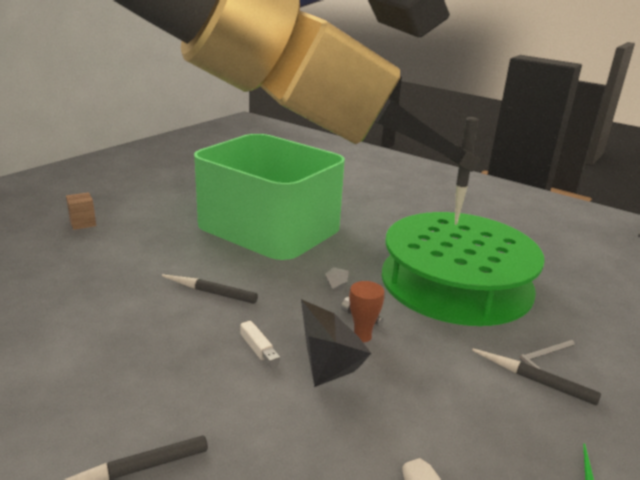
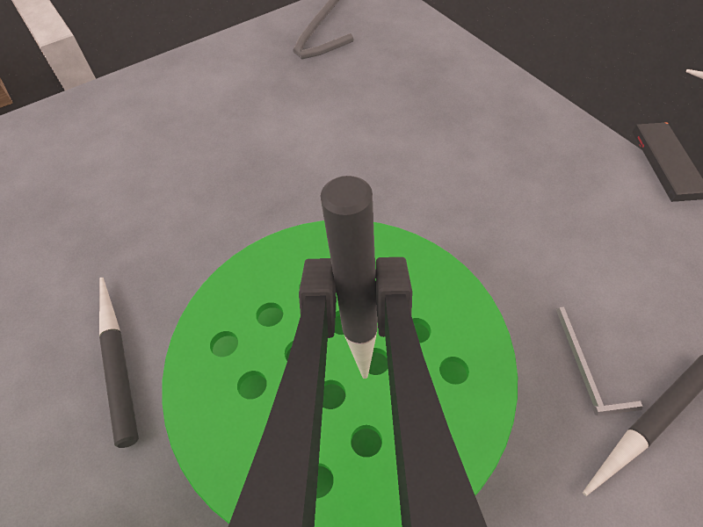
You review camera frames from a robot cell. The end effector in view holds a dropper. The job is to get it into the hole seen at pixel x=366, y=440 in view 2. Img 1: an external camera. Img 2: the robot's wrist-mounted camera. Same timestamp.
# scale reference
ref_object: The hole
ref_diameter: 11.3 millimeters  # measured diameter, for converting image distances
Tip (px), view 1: (455, 224)
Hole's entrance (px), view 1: (436, 253)
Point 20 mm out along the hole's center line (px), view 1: (440, 232)
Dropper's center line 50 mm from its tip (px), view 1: (464, 167)
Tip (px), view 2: (365, 376)
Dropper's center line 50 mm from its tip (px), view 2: (357, 300)
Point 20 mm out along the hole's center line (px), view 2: (366, 424)
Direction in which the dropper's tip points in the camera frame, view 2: [0.06, 0.56, 0.83]
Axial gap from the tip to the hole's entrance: 26.4 mm
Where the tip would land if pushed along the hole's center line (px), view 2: (365, 402)
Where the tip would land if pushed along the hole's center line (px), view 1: (450, 251)
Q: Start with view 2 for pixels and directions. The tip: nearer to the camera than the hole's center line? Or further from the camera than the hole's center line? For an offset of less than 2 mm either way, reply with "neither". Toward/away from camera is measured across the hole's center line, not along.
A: Further
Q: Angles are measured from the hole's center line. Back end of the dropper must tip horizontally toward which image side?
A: Right
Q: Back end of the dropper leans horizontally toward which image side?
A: Left
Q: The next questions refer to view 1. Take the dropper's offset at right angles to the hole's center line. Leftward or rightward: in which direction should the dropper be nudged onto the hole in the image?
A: Leftward
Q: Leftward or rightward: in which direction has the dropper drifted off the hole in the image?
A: Rightward
